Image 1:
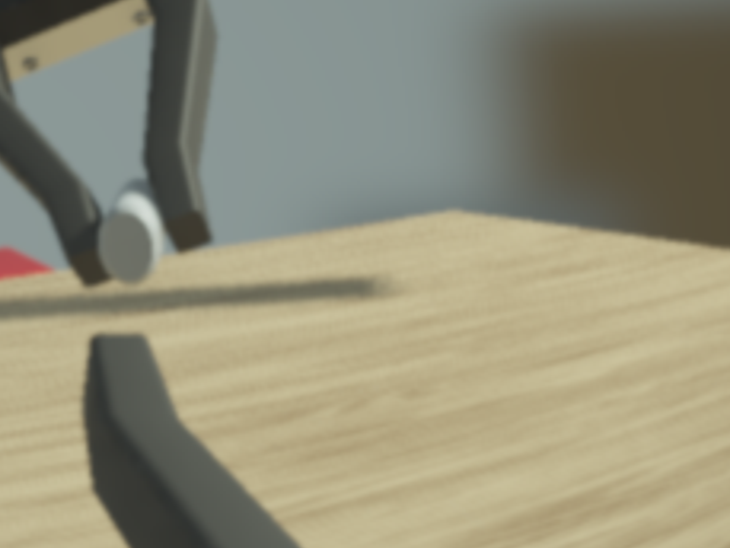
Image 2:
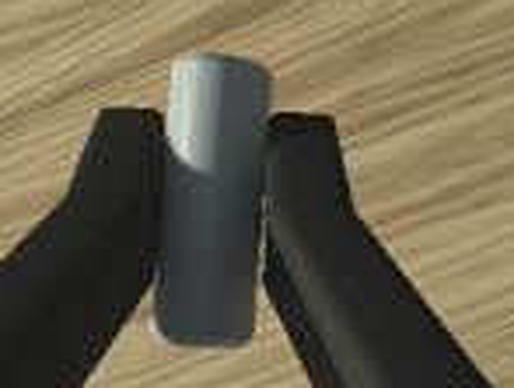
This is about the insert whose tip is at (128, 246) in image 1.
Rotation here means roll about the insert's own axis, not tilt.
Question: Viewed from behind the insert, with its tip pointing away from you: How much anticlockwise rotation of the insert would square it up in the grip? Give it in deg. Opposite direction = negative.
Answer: -16

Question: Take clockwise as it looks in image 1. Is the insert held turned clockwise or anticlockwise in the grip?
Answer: clockwise

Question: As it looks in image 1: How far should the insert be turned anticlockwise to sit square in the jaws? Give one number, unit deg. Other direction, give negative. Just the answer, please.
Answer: 16
